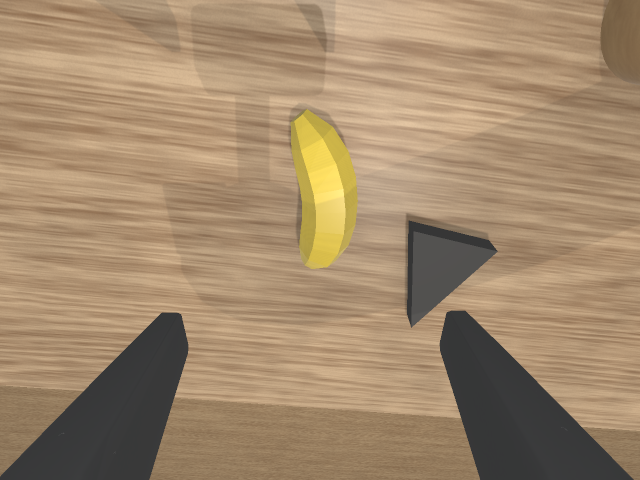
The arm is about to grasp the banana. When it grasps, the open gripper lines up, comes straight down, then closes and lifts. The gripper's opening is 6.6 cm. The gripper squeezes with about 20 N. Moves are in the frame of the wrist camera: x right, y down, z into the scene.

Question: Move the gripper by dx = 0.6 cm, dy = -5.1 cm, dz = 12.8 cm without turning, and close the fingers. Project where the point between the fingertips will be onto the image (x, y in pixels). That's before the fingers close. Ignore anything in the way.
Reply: (327, 193)

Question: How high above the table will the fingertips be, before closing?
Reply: 0.5 cm

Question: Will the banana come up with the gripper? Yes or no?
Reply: Yes

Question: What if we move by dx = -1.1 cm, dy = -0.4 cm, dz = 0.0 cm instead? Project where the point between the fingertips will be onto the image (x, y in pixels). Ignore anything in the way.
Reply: (272, 313)

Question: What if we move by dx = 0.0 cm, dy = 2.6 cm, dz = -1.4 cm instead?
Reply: (313, 461)

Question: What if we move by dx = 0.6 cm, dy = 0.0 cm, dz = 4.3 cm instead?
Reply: (332, 301)

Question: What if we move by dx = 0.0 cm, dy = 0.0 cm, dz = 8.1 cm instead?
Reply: (317, 288)
